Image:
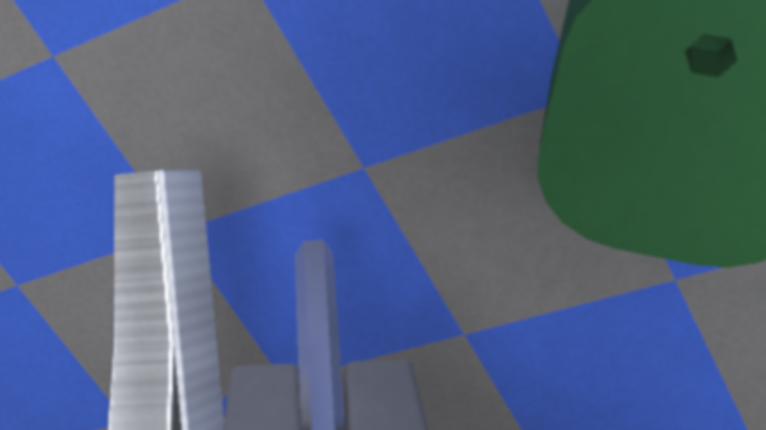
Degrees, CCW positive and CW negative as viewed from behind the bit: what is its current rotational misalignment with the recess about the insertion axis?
6°
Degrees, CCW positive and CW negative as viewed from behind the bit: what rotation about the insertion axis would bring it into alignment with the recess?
-6°
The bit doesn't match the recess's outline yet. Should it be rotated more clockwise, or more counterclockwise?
It should be rotated more clockwise.
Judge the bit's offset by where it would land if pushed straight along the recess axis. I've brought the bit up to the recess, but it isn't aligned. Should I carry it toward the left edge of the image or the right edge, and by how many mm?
The right edge, 35.3 mm
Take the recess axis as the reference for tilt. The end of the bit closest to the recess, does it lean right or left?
It leans left.
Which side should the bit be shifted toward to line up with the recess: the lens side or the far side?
the lens side
